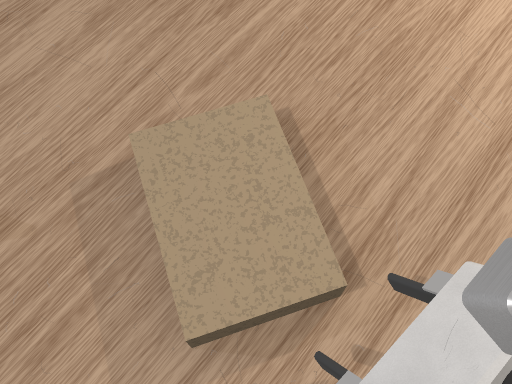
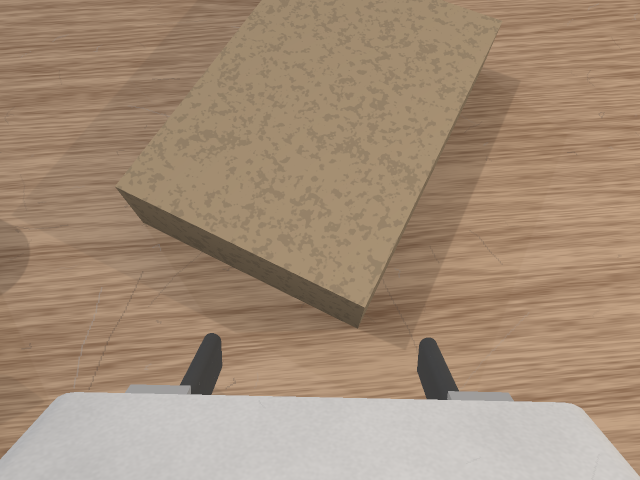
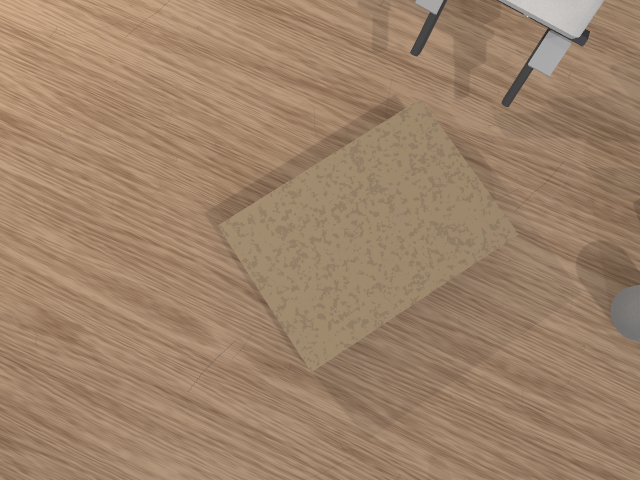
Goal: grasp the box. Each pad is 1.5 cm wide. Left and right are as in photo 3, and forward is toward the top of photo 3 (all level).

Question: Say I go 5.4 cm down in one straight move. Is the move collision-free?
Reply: No.
